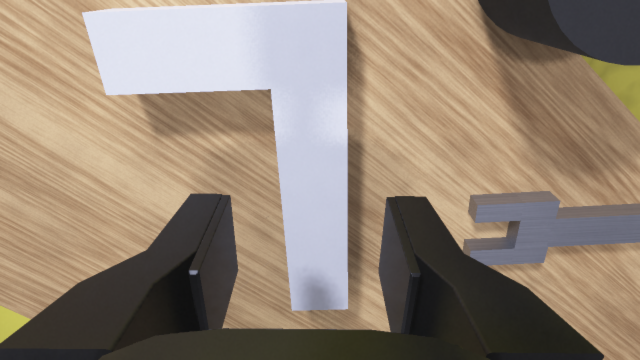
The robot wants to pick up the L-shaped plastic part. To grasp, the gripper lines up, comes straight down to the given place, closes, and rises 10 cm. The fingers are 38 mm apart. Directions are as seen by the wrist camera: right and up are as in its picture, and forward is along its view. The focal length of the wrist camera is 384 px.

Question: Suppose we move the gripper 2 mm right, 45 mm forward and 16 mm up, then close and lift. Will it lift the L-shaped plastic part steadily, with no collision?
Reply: No.

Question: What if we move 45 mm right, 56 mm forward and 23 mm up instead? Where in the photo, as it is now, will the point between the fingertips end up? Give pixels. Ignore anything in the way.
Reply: [423, 158]

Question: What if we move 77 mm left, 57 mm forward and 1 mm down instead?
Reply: [122, 217]

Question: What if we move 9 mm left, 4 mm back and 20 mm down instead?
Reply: [273, 315]

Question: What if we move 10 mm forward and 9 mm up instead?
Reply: [309, 197]
